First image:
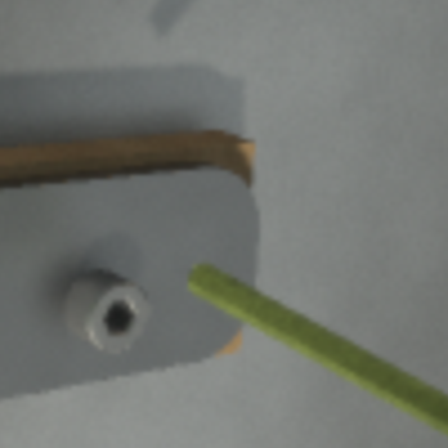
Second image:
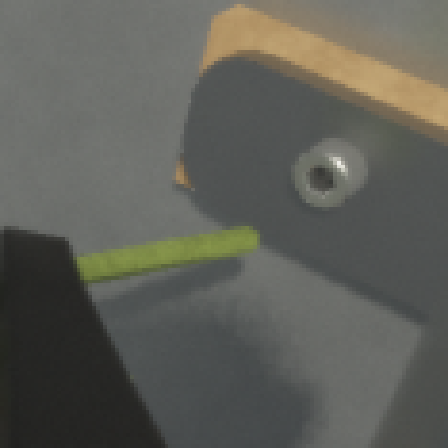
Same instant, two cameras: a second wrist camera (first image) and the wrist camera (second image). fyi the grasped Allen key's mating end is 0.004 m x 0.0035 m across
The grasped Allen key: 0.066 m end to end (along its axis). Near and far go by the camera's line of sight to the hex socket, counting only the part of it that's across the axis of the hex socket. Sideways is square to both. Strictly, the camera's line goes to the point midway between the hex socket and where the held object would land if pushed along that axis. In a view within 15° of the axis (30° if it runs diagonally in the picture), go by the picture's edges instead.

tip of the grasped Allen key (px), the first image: [196, 275]
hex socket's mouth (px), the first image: [120, 317]
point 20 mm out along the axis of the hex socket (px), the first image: [216, 367]
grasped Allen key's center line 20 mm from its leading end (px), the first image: [324, 347]
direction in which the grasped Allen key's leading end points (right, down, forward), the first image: [-0.78, -0.44, 0.44]
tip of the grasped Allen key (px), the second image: [250, 239]
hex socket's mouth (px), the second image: [319, 181]
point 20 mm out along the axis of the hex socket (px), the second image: [250, 233]
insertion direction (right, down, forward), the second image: [0.66, -0.38, 0.65]
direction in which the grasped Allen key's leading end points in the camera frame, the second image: [0.78, -0.11, 0.61]
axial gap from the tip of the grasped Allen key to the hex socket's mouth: 10 mm
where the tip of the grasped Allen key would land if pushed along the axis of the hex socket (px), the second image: [283, 213]
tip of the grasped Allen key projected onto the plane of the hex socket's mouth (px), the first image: [149, 253]
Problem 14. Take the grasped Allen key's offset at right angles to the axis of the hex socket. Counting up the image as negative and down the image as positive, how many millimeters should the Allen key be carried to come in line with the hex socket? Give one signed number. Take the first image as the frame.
+9 mm
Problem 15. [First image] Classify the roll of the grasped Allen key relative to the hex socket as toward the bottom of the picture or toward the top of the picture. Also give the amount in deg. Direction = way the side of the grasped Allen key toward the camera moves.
Hard to tell from this view: somewhere between 29° up and 4° down. A closer look or another angle would help.
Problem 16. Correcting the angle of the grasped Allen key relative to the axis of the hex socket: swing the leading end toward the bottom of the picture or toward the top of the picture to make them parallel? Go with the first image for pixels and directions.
down
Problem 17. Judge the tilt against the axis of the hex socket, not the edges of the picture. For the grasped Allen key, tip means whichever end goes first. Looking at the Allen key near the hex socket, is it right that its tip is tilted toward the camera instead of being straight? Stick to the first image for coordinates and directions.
Yes
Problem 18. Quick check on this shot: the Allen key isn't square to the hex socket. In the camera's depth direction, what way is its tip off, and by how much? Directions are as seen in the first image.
Toward the camera, 17°
